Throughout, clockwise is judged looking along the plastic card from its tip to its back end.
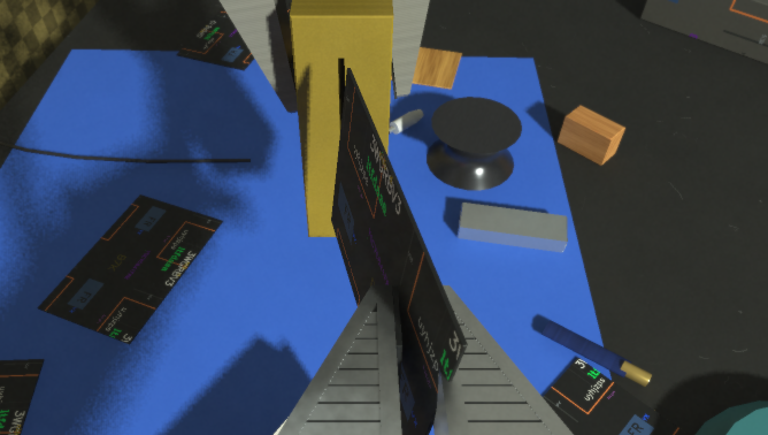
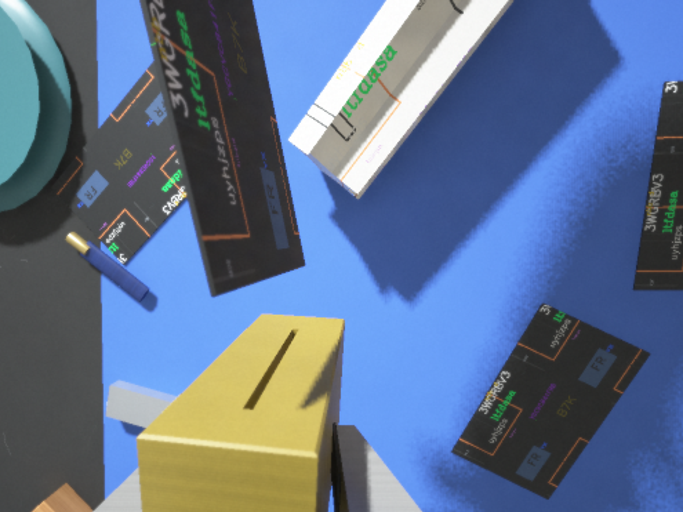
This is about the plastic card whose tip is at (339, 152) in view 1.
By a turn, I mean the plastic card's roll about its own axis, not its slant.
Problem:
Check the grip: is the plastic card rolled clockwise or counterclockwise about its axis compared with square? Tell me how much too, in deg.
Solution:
Counterclockwise, 7 degrees
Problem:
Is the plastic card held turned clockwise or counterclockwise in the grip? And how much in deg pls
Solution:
Counterclockwise, 7 degrees
